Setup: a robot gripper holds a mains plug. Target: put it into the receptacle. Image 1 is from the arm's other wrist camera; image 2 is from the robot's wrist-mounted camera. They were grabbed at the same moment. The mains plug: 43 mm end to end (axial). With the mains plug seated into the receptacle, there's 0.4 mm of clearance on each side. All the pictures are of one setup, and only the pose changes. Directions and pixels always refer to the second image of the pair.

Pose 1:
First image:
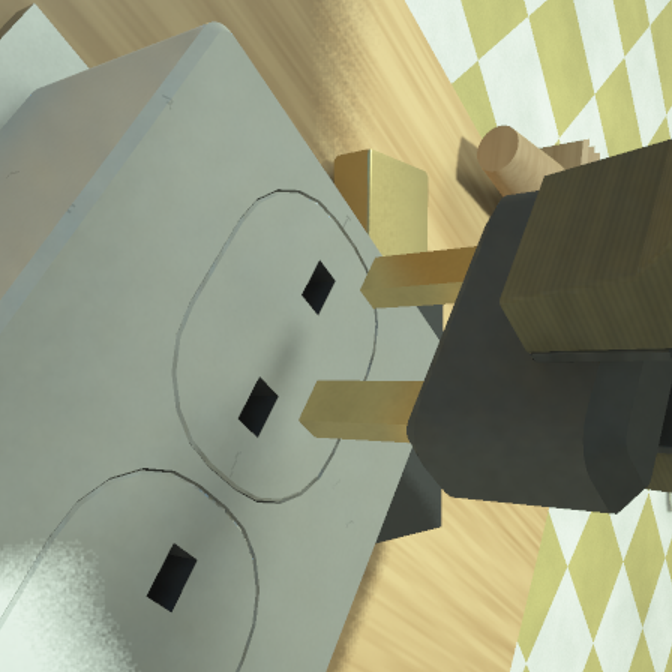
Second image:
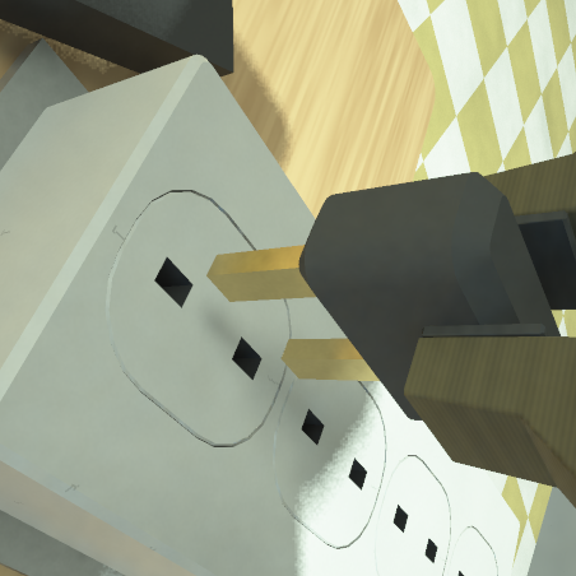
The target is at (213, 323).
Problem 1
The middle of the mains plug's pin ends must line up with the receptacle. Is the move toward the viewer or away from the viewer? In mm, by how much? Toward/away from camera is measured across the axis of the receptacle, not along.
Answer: 0.0 mm
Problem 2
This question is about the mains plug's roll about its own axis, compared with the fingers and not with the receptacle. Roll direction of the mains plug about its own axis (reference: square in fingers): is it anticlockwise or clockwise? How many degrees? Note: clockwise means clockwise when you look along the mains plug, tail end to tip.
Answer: 0°
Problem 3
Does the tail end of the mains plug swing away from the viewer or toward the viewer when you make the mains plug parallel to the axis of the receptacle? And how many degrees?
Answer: 0°
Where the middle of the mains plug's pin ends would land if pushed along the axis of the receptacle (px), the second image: (213, 323)
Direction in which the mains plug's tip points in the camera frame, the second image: [-0.80, 0.00, 0.60]

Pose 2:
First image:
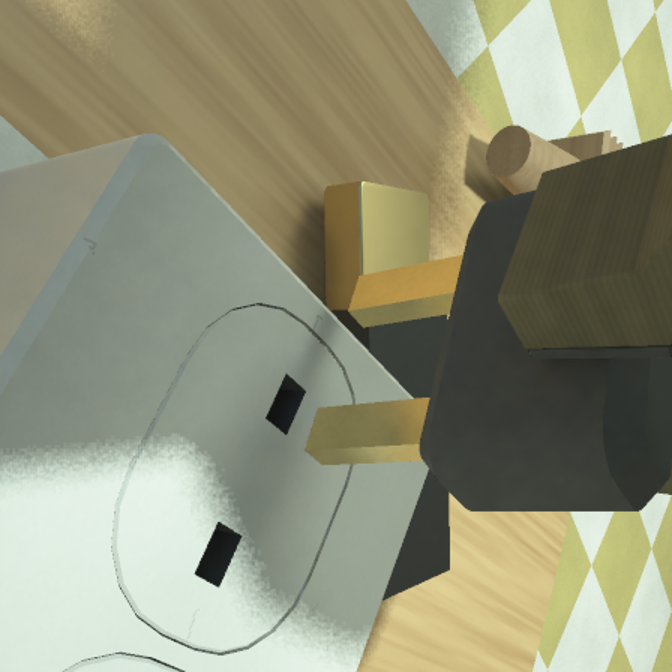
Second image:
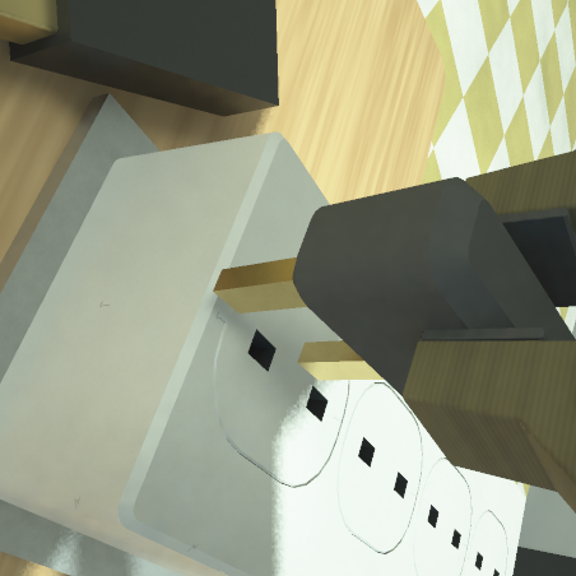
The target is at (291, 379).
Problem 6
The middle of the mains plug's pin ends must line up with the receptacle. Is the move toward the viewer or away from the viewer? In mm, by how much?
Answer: Away, 15.6 mm
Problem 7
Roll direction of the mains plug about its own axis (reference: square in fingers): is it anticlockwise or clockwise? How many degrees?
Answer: Anticlockwise, 4°
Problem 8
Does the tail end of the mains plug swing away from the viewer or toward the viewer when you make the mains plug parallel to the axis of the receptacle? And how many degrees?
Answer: Away, 8°
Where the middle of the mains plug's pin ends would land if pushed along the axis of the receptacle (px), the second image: (243, 328)
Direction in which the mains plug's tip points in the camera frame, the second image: [-0.74, 0.03, 0.67]

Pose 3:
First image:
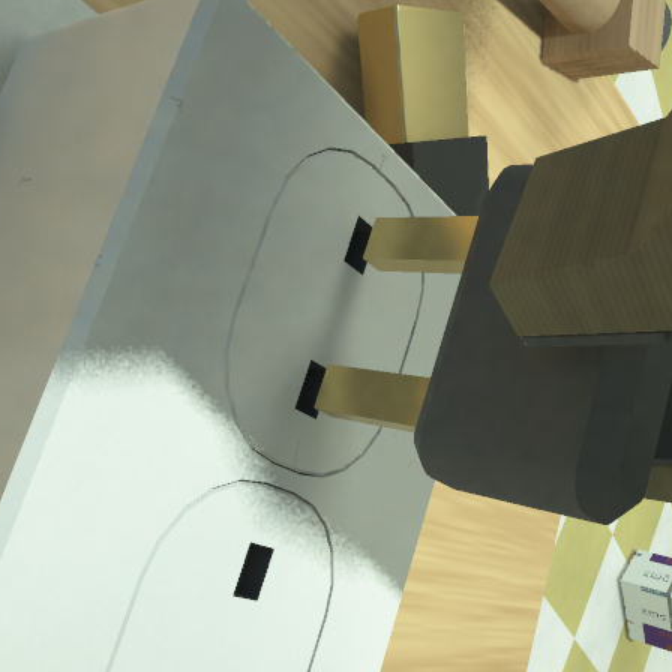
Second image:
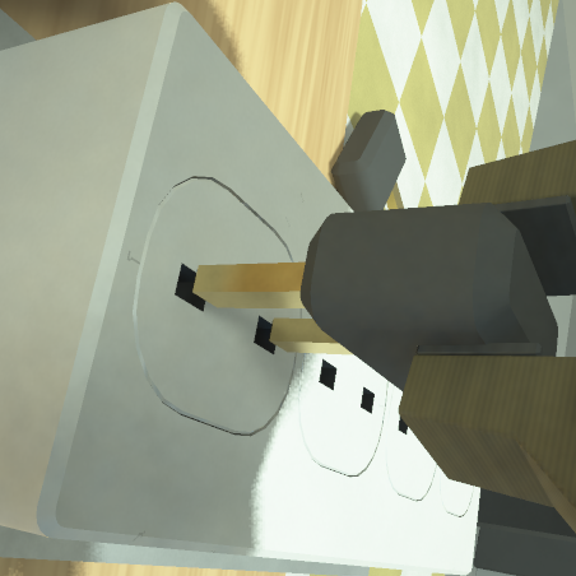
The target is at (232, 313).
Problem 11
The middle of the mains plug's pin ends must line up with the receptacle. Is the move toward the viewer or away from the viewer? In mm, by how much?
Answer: Away, 0.2 mm
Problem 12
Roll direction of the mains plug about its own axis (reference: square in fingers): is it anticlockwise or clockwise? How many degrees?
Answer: Anticlockwise, 17°
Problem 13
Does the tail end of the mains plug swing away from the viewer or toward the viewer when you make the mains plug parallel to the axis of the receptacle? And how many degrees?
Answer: 0°
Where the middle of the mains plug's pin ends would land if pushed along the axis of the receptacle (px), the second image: (232, 313)
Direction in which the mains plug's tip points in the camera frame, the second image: [-0.86, -0.04, 0.51]

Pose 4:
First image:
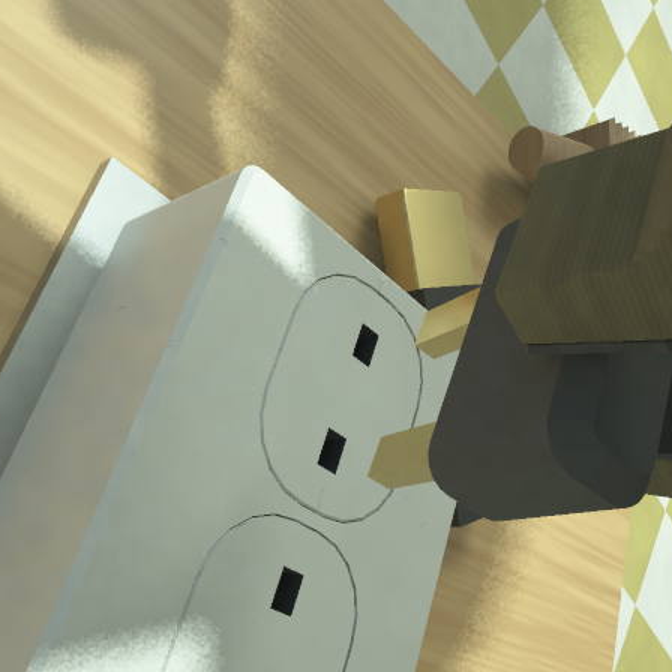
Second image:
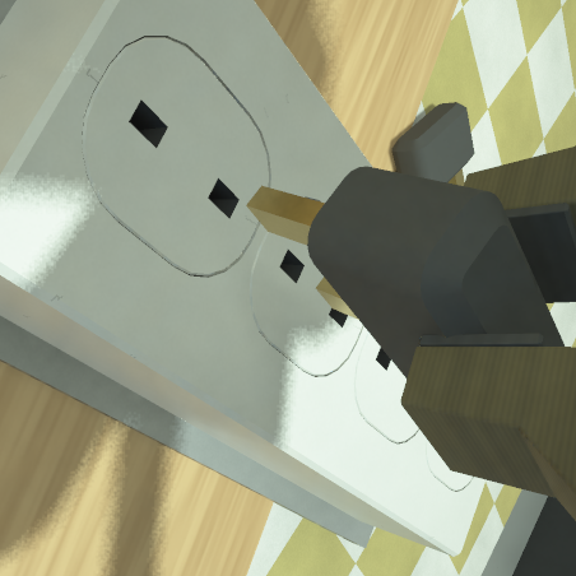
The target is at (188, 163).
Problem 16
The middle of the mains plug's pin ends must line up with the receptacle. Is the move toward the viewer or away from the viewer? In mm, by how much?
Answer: Toward, 0.2 mm
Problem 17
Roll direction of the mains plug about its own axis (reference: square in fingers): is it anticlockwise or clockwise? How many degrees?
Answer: Anticlockwise, 4°
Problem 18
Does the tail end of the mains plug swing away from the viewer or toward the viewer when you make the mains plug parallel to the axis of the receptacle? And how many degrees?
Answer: Away, 9°
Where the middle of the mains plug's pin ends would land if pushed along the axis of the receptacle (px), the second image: (190, 244)
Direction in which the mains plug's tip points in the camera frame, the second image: [-0.61, -0.34, 0.71]
